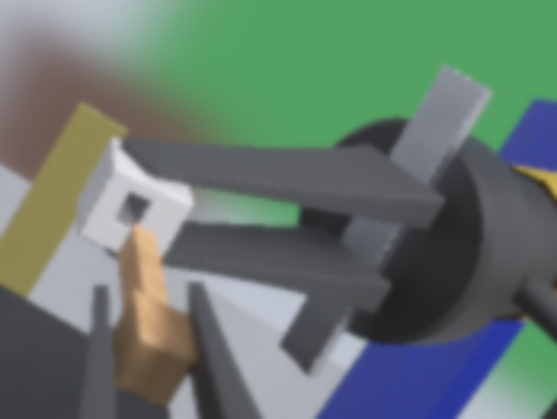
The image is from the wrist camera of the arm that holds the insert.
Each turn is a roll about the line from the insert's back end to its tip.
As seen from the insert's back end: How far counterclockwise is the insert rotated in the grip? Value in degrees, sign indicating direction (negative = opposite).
-29
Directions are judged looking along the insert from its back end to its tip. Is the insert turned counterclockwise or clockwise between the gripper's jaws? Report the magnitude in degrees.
29° clockwise
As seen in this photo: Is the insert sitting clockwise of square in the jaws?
Yes
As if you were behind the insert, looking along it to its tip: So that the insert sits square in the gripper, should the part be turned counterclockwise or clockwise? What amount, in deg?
29° counterclockwise
